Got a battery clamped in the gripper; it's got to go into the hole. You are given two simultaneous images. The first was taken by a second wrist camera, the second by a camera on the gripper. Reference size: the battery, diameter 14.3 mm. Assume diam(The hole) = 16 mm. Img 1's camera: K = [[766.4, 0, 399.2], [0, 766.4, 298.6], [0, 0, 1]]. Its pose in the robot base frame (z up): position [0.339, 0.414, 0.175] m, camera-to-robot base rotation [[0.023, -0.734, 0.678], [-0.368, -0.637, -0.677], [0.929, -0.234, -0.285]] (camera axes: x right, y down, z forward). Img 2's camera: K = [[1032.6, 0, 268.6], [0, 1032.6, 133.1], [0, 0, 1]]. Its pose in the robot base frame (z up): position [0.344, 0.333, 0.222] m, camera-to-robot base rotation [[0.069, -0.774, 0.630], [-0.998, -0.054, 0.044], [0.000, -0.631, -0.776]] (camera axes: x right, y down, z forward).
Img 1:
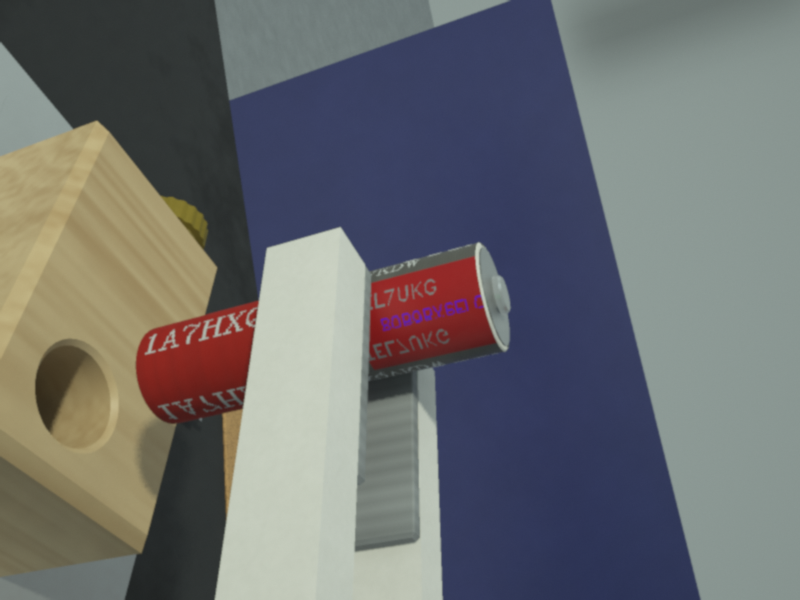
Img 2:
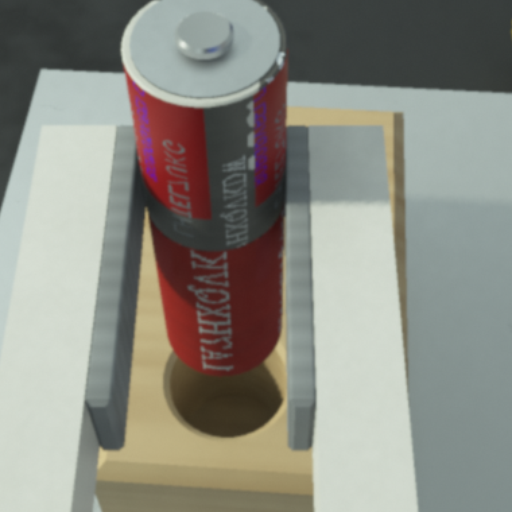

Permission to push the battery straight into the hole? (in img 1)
Yes. It's lined up and straight, so push it straight in.
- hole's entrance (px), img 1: [79, 395]
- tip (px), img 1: [165, 375]
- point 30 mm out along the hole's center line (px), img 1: [251, 353]
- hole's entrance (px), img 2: [228, 378]
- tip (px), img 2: [224, 324]
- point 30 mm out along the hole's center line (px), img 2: [220, 259]
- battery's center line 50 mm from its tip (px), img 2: [204, 40]
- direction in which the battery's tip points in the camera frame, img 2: [0.00, 0.63, 0.78]
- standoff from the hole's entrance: 16 mm
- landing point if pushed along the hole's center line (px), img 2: [228, 380]
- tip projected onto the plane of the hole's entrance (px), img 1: [79, 396]

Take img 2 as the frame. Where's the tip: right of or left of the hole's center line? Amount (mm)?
0 mm
